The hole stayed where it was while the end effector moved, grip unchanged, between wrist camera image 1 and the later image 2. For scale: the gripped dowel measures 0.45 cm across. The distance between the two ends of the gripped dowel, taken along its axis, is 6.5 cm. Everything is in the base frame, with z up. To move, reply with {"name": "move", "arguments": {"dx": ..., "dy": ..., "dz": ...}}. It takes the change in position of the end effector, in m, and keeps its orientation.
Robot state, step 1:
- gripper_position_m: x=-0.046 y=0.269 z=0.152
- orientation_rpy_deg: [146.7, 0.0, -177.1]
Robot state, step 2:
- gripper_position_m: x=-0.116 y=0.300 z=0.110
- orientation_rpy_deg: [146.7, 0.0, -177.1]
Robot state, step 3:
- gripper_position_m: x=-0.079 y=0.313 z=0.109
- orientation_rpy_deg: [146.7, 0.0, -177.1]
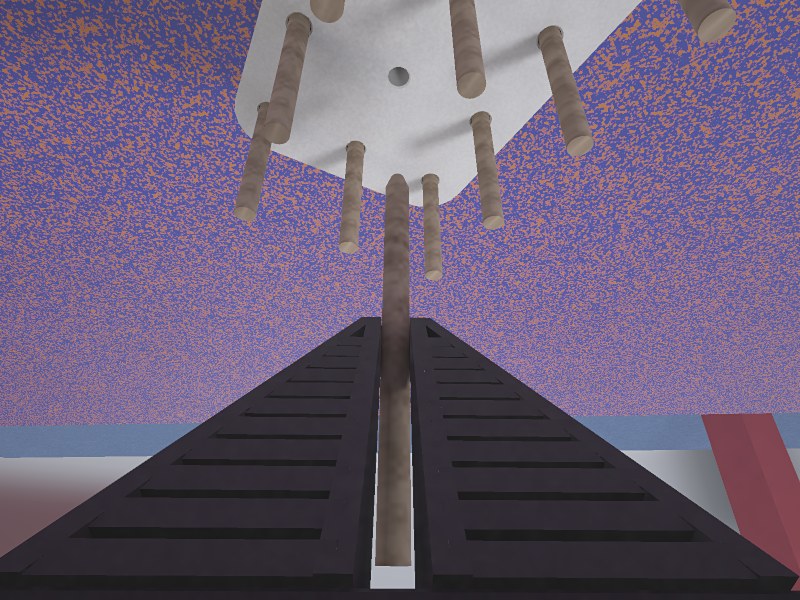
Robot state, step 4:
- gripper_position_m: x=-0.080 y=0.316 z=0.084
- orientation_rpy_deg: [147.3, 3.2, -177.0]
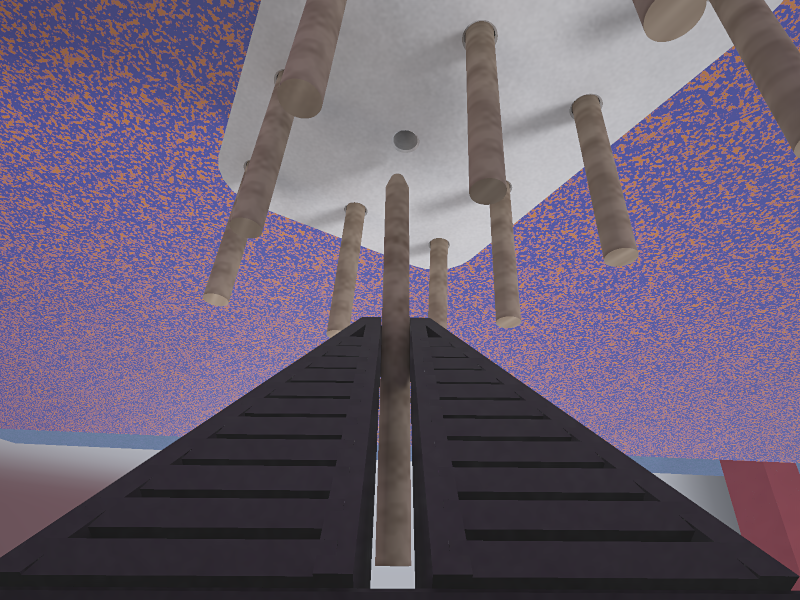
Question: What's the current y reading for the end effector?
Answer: 0.316 m
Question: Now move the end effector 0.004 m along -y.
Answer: {"name": "move", "arguments": {"dx": 0.000, "dy": -0.004, "dz": 0.000}}
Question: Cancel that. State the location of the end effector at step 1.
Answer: x=-0.046 y=0.269 z=0.152
